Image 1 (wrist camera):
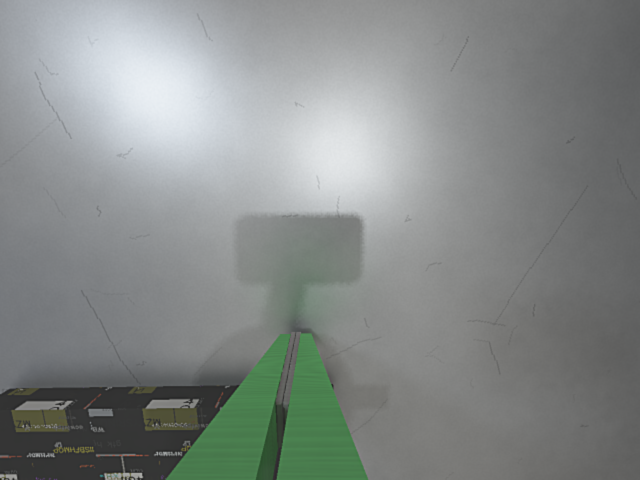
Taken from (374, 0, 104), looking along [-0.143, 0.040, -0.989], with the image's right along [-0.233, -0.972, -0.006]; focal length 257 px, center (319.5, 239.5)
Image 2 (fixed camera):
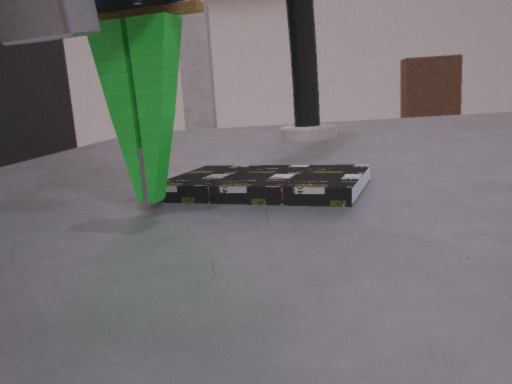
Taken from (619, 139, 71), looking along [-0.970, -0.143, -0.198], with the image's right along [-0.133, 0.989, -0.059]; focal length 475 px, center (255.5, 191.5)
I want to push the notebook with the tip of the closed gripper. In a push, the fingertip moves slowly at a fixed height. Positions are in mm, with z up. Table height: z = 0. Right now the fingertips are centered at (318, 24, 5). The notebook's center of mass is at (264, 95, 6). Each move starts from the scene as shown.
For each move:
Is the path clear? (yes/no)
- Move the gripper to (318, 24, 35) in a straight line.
yes
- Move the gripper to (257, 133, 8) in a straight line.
no
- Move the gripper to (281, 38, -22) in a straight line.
no
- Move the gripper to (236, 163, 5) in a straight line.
no
